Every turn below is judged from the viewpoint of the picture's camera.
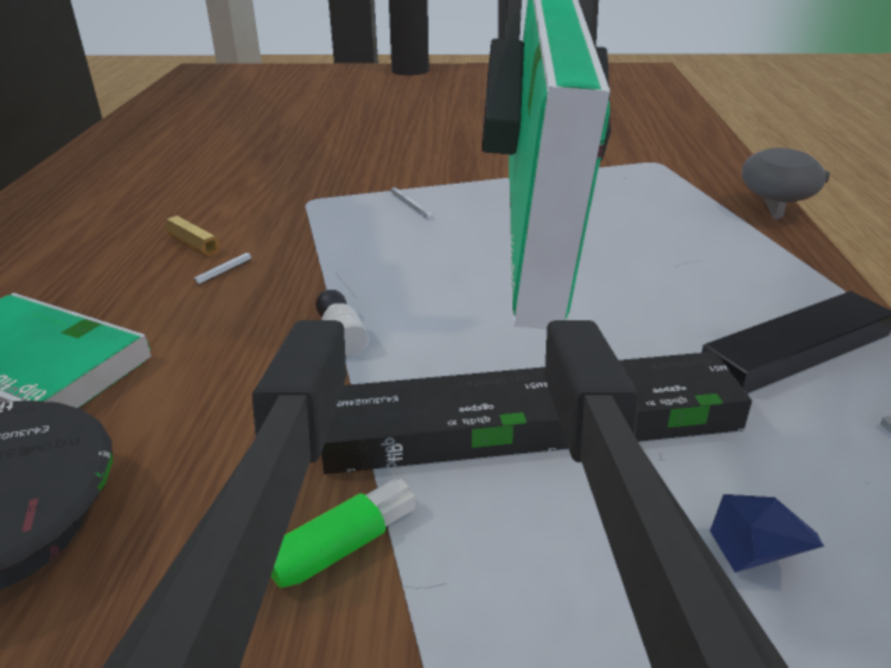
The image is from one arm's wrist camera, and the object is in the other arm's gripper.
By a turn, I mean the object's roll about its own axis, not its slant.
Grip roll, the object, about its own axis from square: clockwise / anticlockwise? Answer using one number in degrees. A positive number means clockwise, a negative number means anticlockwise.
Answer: 0
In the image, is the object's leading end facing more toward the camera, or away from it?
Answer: Toward
